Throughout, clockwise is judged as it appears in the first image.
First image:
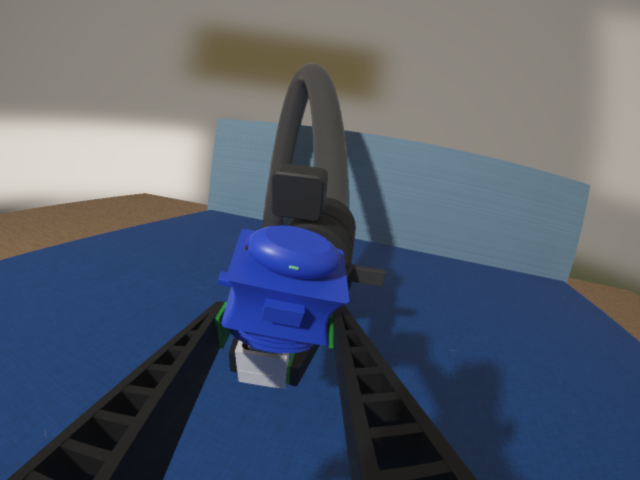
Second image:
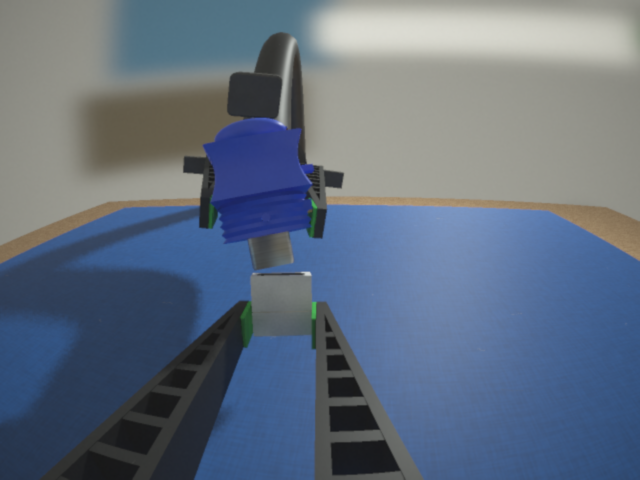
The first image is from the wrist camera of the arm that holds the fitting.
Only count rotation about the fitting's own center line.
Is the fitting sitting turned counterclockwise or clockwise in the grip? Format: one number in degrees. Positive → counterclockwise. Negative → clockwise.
-1
